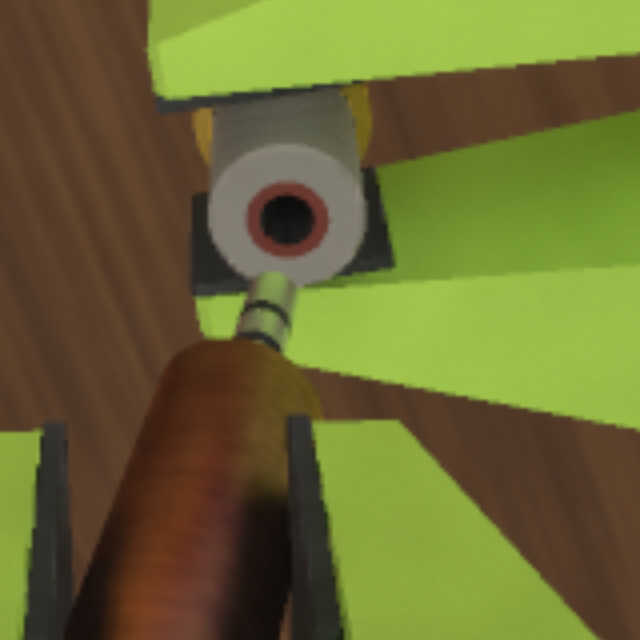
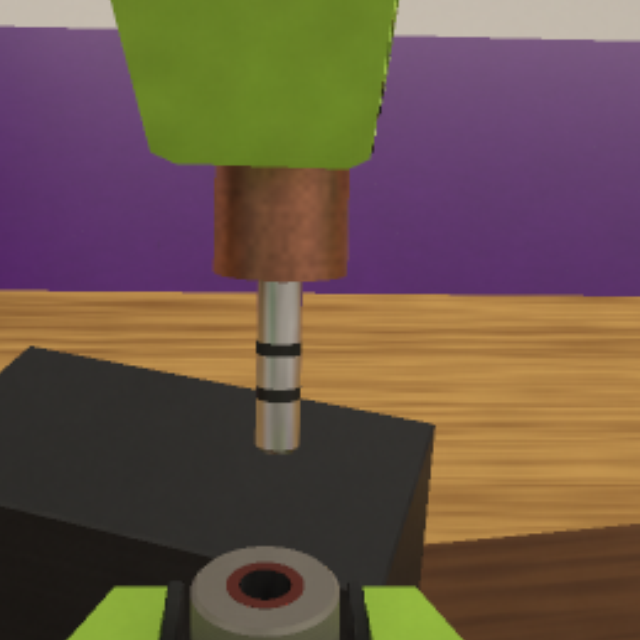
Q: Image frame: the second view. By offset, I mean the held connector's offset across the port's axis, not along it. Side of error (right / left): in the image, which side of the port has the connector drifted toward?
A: Right
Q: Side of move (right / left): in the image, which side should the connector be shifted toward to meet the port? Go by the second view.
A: Left
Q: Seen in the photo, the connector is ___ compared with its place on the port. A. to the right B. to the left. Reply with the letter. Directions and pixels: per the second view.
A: A
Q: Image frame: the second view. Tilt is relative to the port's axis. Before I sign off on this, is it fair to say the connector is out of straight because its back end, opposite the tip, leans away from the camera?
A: Yes
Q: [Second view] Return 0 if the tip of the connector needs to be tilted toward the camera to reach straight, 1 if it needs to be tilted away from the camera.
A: 1
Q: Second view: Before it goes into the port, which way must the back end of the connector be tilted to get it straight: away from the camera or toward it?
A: The back end must be tilted 10° toward the camera.
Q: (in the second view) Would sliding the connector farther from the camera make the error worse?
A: Yes
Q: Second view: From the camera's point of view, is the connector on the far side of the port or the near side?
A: The far side
